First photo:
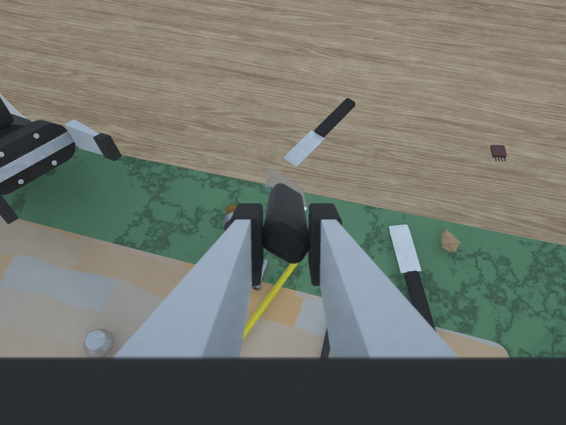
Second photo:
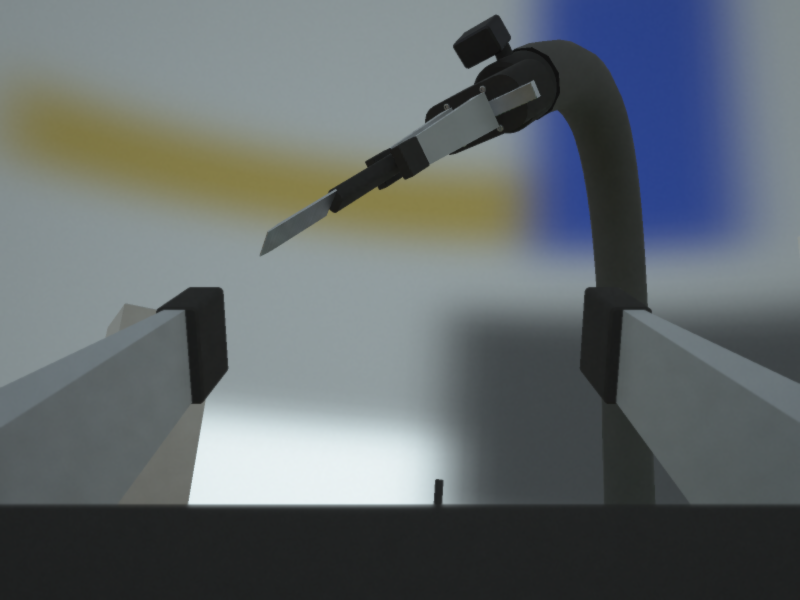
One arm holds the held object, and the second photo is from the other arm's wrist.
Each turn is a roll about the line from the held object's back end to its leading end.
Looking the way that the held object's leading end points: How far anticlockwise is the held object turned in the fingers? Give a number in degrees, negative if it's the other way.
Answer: -31
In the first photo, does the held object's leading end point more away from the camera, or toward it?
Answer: away
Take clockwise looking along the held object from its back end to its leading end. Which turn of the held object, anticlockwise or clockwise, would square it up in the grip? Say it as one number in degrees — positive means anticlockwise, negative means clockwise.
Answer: +31
